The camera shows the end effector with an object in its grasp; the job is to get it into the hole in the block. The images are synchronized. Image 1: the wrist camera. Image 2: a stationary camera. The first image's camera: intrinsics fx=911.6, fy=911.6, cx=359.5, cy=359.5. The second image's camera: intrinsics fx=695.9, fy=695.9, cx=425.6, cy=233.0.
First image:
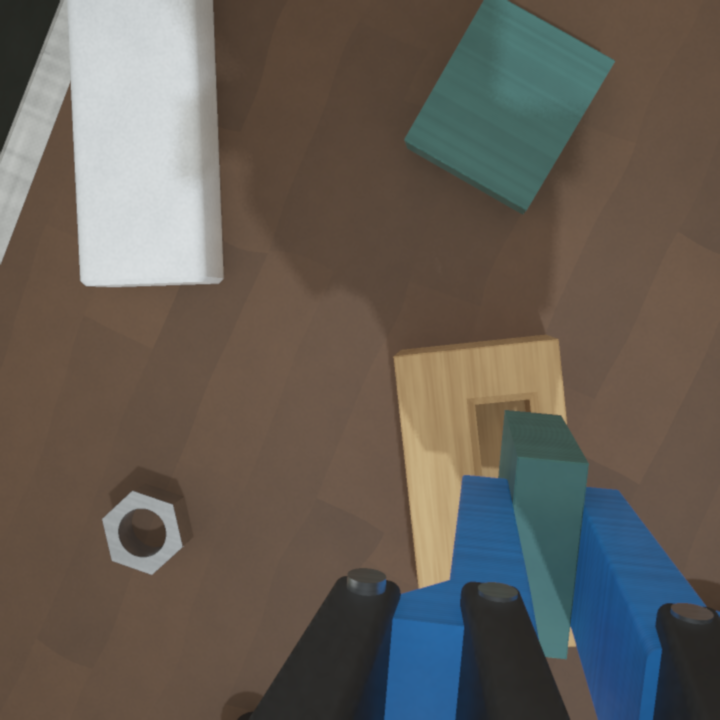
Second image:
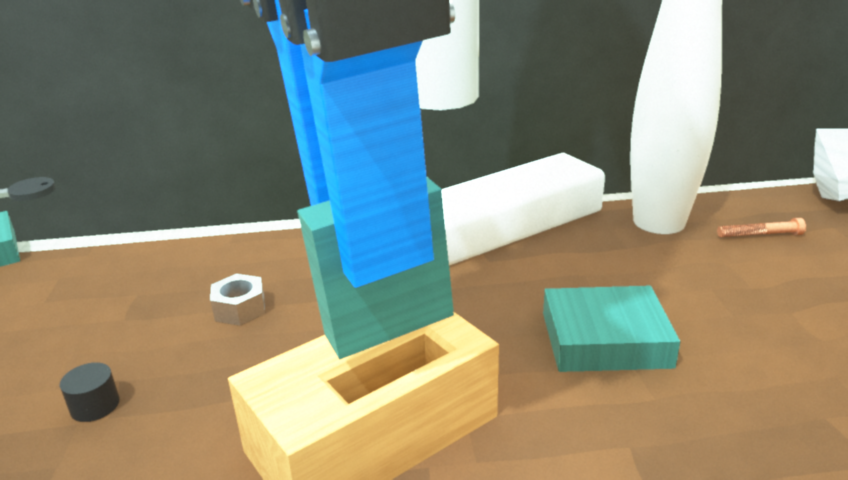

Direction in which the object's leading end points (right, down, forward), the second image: [0.10, 0.85, 0.52]
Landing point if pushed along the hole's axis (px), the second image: x=392, y=365
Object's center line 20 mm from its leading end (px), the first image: x=532, y=521

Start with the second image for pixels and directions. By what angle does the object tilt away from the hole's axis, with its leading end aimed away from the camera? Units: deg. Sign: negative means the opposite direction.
2
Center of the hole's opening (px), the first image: x=510, y=479
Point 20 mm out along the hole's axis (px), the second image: x=384, y=304
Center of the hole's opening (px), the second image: x=388, y=361
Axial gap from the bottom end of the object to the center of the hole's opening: 14 mm
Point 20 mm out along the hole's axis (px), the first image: x=516, y=498
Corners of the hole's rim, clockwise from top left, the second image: x=325, y=376, x=424, y=328, x=449, y=348, x=348, y=399
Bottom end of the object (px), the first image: x=524, y=491

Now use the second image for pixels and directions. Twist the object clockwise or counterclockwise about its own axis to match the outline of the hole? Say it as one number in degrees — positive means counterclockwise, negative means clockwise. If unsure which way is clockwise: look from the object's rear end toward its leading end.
11

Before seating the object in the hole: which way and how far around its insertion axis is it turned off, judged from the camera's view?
clockwise 11°
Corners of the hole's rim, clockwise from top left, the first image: x=475, y=405, x=530, y=400, x=545, y=553, x=491, y=557
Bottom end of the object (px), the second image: x=389, y=326
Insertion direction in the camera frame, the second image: [0.03, 0.87, 0.48]

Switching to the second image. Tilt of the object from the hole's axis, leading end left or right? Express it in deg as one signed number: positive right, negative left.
4

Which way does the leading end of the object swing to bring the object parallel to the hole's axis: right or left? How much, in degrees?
Left, 4°
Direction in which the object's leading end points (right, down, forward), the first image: [0.10, -0.14, 0.98]
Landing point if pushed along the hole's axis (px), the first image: x=520, y=478

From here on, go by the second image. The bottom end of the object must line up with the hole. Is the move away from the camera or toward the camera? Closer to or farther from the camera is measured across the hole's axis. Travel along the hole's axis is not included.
Away

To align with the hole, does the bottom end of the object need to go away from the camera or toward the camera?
Away

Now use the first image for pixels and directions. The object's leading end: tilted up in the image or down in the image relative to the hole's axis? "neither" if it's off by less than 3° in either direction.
Up

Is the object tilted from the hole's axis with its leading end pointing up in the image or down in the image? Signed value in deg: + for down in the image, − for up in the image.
-4
